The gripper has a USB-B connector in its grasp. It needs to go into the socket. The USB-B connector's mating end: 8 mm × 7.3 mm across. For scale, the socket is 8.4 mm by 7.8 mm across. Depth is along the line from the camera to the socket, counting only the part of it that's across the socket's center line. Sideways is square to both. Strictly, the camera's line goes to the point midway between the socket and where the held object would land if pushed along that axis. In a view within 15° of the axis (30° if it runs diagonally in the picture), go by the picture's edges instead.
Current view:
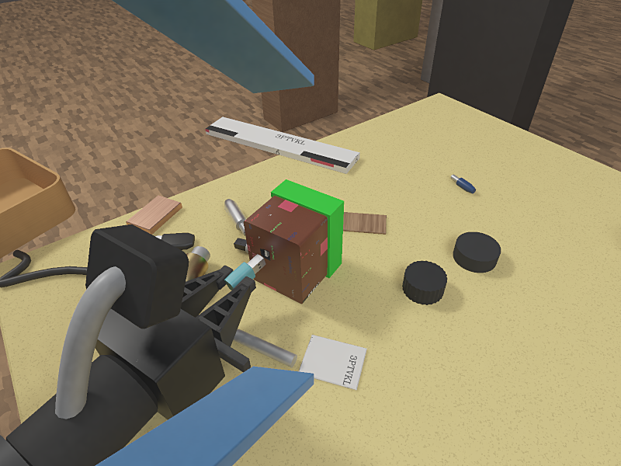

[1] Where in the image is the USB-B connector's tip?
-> (261, 258)

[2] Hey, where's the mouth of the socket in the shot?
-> (265, 254)

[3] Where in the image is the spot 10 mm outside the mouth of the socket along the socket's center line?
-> (256, 262)

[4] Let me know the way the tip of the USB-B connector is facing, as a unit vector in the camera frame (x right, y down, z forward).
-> [0.68, -0.62, 0.39]

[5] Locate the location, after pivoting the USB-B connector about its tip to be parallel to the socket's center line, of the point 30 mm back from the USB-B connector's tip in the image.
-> (235, 284)

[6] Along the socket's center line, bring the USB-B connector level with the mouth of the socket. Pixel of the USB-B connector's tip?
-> (265, 255)

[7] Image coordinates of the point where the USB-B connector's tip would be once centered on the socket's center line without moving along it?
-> (261, 257)

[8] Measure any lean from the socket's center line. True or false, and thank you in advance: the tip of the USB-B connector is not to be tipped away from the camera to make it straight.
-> False

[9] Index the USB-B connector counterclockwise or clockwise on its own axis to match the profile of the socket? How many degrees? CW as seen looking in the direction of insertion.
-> Unclear from this view: probably between 7° clockwise and 35° counterclockwise. I'd look again from closer, or from another side.
